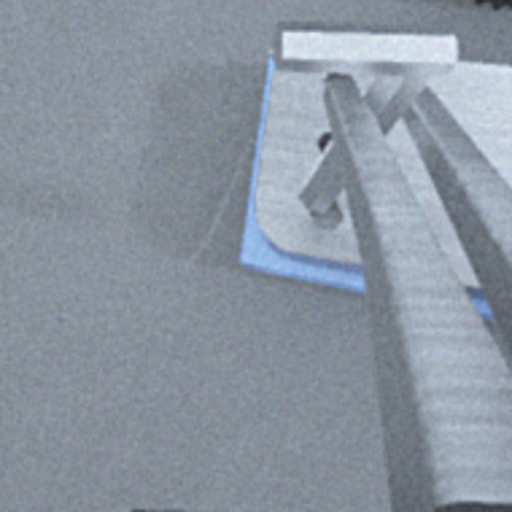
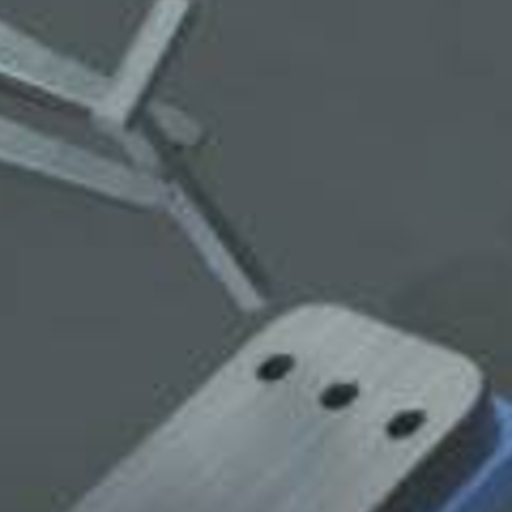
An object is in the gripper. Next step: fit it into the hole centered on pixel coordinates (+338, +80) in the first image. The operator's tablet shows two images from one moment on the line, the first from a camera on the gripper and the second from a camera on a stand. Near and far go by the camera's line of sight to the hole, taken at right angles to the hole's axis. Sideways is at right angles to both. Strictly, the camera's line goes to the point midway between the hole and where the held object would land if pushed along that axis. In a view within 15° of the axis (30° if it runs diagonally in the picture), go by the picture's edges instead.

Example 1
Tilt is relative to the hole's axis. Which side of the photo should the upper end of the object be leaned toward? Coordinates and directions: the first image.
The left.
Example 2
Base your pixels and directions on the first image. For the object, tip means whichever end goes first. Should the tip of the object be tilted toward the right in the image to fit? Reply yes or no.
yes
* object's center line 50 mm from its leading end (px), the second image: (161, 162)
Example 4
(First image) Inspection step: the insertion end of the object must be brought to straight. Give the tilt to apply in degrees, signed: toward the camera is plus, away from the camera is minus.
-8°
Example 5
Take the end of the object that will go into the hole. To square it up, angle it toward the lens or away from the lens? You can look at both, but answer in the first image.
Away from the lens
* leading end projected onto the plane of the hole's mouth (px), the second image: (282, 356)
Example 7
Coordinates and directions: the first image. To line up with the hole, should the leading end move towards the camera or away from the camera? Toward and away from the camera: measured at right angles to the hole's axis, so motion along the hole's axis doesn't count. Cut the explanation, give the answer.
away
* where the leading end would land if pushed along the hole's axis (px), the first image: (314, 215)
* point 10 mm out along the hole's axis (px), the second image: (391, 386)
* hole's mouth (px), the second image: (405, 422)
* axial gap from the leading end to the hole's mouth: 16.8 mm
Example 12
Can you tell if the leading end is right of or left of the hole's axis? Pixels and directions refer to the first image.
left
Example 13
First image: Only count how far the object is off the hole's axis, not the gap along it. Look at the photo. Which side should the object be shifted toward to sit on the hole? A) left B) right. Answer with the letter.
B
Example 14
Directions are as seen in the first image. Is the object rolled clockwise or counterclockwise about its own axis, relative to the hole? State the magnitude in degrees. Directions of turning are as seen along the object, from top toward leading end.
counterclockwise, 13 degrees
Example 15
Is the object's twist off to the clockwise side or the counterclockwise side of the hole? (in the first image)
counterclockwise
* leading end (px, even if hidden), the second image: (257, 295)
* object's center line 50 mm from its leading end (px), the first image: (381, 103)
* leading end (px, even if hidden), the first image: (314, 198)
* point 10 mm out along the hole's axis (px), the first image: (339, 65)
